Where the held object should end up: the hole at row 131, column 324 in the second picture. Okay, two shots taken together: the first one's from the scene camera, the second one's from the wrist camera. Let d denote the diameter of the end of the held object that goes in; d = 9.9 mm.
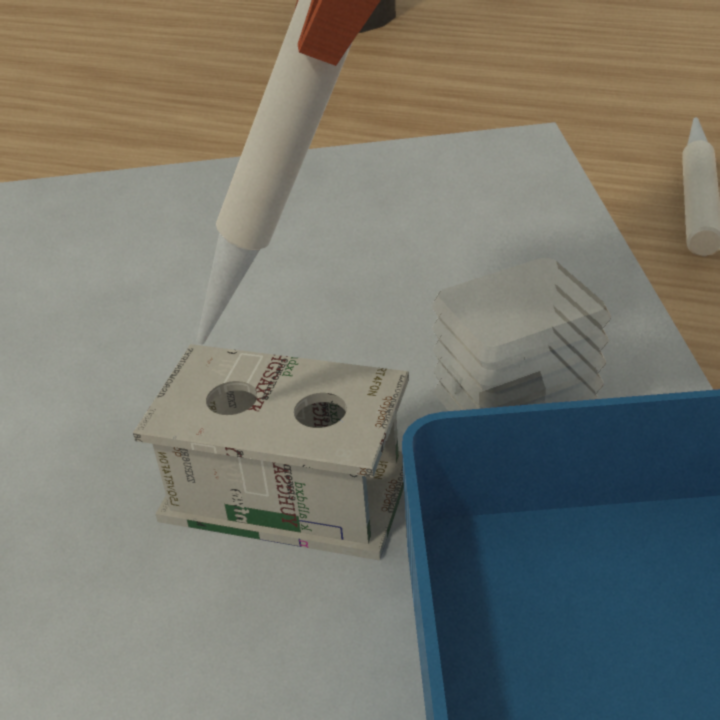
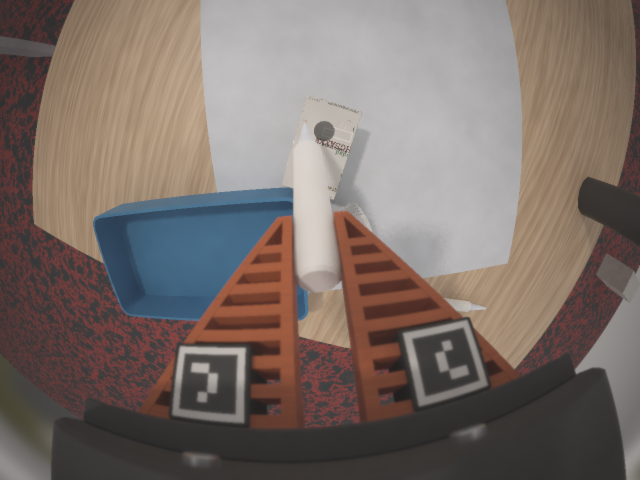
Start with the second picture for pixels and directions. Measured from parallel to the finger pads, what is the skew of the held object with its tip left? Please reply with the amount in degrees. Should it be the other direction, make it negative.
0
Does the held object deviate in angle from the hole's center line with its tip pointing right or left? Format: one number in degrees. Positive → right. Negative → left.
-2
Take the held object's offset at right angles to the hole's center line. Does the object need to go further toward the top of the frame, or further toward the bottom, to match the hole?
Further toward the bottom
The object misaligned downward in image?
No
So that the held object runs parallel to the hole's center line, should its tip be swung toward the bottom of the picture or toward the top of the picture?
down
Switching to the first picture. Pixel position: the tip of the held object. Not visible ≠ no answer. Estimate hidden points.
(200, 341)
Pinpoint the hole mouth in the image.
(231, 397)
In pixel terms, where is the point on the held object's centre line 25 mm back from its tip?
(234, 255)
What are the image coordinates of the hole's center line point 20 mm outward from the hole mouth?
(220, 337)
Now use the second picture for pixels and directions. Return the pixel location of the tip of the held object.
(305, 125)
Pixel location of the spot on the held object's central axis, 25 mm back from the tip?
(306, 146)
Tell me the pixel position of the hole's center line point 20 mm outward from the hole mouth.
(326, 129)
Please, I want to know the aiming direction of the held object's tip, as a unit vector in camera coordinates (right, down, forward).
[-0.08, -0.74, 0.67]
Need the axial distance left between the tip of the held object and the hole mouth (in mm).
28.3
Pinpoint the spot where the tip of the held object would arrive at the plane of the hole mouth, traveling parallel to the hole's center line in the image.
(305, 127)
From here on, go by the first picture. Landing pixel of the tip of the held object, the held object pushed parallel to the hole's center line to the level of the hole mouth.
(218, 430)
